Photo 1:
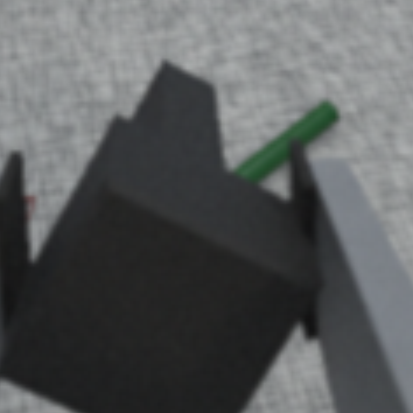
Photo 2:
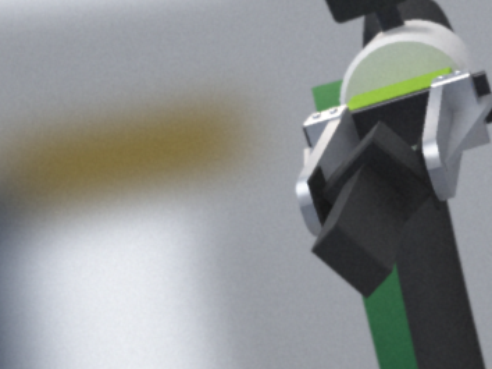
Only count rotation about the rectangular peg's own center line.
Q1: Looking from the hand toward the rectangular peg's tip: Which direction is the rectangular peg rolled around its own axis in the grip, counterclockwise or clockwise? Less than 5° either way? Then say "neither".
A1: clockwise
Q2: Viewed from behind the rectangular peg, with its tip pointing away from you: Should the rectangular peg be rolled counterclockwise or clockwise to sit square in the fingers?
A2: counterclockwise
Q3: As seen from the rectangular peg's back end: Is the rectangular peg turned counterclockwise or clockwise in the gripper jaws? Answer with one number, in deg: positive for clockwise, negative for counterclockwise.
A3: +31
